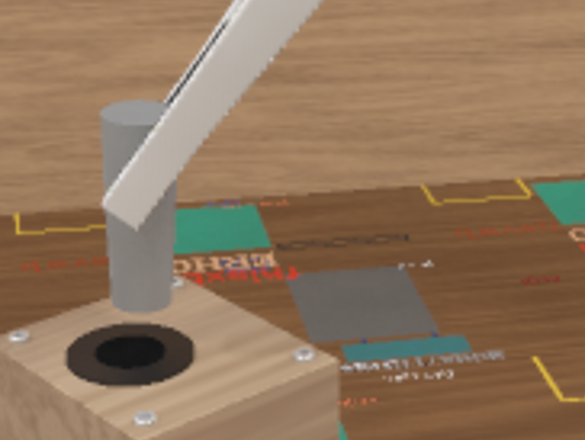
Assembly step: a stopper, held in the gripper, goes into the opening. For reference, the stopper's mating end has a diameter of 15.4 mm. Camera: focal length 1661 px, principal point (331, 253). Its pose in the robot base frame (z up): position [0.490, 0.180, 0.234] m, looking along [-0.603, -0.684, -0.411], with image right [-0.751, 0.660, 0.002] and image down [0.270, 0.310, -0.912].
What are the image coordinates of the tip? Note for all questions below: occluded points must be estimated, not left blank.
(141, 300)
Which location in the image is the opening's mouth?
(130, 351)
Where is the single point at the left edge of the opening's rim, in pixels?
(93, 353)
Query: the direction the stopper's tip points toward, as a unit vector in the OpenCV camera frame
[-0.03, 0.91, 0.41]
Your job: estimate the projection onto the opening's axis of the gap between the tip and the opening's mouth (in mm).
9 mm
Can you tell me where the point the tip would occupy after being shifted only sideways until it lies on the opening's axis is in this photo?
(128, 313)
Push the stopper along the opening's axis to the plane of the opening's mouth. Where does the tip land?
(143, 338)
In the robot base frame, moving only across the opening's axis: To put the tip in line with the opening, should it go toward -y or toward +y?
+y
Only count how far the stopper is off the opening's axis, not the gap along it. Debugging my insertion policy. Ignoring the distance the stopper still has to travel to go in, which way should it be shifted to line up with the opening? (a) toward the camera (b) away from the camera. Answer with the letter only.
a
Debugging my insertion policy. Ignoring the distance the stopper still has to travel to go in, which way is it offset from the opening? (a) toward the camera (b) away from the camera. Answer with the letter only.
b
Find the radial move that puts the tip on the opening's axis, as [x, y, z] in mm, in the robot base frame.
[6.1, 3.5, 0.0]
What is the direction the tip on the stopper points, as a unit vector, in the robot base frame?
[0.02, -0.02, -1.00]
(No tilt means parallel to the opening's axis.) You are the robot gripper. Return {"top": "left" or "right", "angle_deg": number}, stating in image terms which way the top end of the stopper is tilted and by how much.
{"top": "right", "angle_deg": 2}
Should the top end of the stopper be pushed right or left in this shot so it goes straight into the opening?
Left.
